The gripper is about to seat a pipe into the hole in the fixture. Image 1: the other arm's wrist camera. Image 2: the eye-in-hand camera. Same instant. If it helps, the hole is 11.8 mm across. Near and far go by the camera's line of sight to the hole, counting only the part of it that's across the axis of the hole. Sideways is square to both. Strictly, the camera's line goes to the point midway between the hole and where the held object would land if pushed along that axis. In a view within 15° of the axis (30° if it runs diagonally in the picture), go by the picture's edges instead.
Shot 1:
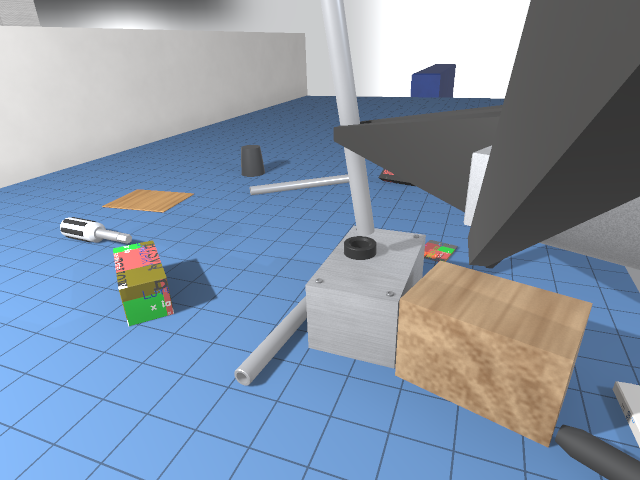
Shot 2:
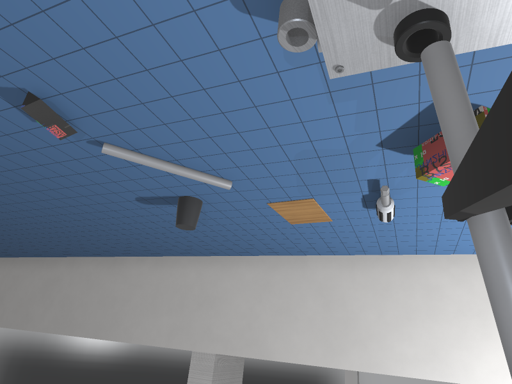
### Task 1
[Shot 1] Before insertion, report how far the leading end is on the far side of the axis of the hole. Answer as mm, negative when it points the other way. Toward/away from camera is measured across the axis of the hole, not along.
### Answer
-4.4

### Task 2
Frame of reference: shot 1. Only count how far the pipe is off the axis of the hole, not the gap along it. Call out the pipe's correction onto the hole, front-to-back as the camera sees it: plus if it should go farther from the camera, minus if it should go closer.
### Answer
+4.4 mm

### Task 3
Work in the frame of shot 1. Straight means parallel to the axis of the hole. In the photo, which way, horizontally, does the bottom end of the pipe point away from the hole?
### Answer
Right

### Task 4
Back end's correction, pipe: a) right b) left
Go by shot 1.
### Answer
a

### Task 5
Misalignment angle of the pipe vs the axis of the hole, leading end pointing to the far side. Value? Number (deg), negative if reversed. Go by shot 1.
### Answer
5

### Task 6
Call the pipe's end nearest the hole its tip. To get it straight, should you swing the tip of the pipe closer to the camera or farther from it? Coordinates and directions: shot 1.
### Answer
closer

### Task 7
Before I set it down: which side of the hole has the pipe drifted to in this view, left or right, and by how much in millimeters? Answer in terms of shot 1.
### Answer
Right, 3.3 millimeters

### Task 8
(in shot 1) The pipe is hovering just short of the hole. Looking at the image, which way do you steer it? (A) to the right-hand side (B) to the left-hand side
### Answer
B
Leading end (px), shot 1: [365, 231]
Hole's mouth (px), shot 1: [360, 242]
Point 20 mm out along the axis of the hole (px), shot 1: [360, 211]
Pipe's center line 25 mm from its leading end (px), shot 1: [360, 192]
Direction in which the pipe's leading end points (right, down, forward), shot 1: [0.18, 0.86, 0.48]
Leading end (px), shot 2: [435, 51]
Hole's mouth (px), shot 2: [422, 43]
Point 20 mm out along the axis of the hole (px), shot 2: [428, 84]
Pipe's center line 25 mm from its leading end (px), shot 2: [453, 110]
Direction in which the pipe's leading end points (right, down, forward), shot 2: [-0.06, -0.94, 0.34]
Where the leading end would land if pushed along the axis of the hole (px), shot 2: [432, 32]
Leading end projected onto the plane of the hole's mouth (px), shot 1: [365, 245]
